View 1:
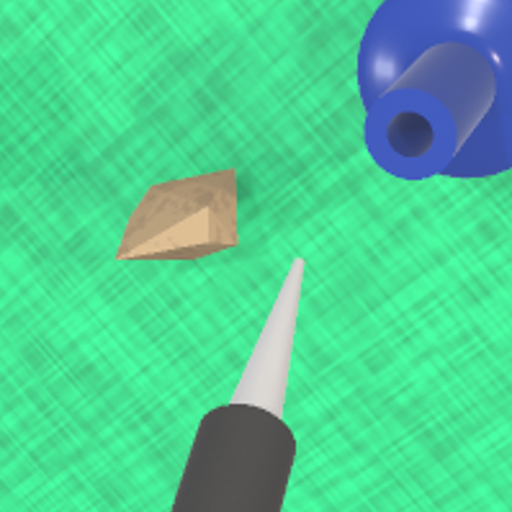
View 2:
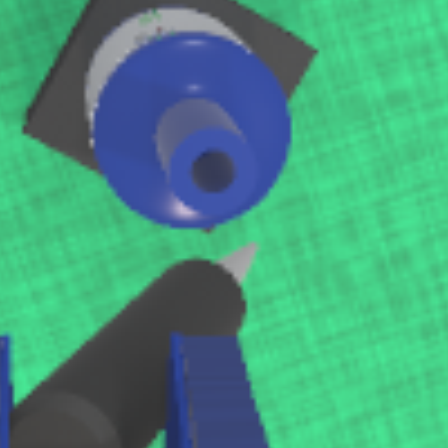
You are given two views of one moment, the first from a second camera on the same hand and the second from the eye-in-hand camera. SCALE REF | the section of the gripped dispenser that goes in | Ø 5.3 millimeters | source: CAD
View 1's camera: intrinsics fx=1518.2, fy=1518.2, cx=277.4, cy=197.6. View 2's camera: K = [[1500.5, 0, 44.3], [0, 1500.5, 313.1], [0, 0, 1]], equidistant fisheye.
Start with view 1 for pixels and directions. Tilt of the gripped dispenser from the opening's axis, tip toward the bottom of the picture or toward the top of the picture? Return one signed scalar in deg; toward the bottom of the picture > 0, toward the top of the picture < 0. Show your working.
Tip at (299, 262)
30 mm back along its center line: (232, 489)
If it were straight, that would be at (186, 393)
The difference has a component of 99.7 px toward the bottom of the picture
At about 10.51 px/mm, that's 99.7 / 10.51 = 9.5 mm
Its tail end leans asin(9.5 / 30) = 18° that way, so its tip points toward the top of the picture
Answer: -18
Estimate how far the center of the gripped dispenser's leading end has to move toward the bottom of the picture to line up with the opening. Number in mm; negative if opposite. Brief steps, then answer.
Tip at (299, 262), opening at (410, 134)
Gap along the axis ≈ 42.5 mm
Pushed straight in, it lands at (404, 139)
Its miss has a component of 5.4 px toward the bottom of the picture
Scale that way ≈ 7.62 px/mm
Offset = 5.4 / 7.62 = 0.7 mm
Answer: -0.7
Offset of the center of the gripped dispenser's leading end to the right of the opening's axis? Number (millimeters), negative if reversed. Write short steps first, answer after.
Tip at (299, 262), opening at (410, 134)
Gap along the axis ≈ 42.5 mm
Pushed straight in, it lands at (404, 139)
Its miss has a component of 5.0 px to the left
Scale that way ≈ 7.81 px/mm
Offset = 5.0 / 7.81 = 0.6 mm
Answer: -0.6
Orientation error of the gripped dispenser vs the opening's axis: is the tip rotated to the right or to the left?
left
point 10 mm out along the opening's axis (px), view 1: (389, 158)
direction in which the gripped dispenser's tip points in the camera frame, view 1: [0.20, -0.61, 0.76]
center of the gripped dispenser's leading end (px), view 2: (252, 247)
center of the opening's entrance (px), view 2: (213, 171)
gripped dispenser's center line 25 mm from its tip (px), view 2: (196, 308)
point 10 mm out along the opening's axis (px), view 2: (221, 188)
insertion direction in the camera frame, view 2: [0.00, -0.30, 0.95]
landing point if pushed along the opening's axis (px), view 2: (210, 165)
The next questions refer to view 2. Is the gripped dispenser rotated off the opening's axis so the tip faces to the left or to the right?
right
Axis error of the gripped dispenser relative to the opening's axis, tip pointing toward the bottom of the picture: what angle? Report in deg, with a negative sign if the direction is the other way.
1
